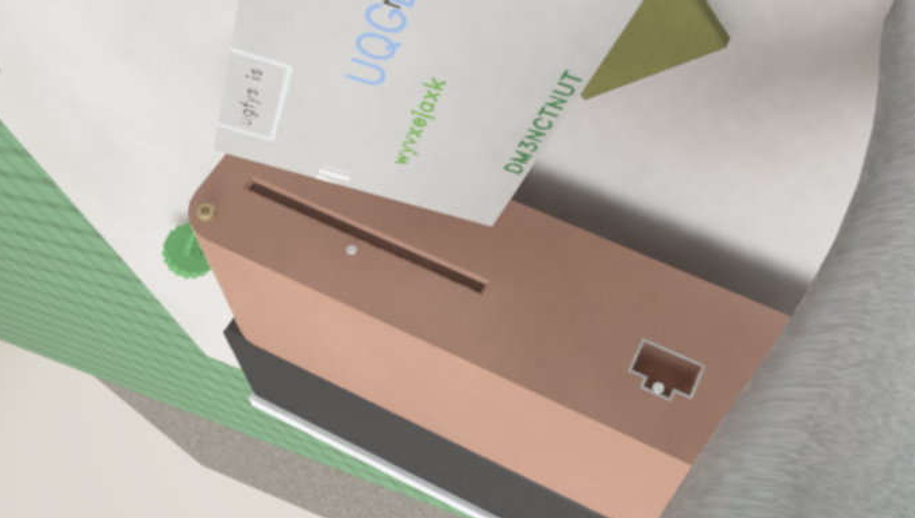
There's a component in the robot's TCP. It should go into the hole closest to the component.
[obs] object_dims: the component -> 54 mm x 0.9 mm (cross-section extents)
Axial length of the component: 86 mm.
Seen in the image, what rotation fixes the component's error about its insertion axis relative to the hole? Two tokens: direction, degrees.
clockwise 23
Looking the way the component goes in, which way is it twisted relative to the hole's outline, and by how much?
Counterclockwise, 23°
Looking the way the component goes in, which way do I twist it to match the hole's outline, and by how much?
Clockwise, 23°
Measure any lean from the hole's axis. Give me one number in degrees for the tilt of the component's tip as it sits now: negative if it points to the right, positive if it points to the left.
+20°
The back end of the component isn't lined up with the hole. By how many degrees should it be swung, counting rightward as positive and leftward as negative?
-20°
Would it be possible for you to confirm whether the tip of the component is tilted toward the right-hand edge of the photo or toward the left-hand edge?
It is tilted toward the left-hand edge.
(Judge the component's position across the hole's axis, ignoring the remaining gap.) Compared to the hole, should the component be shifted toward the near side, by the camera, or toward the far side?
Toward the far side, 1.3 mm.
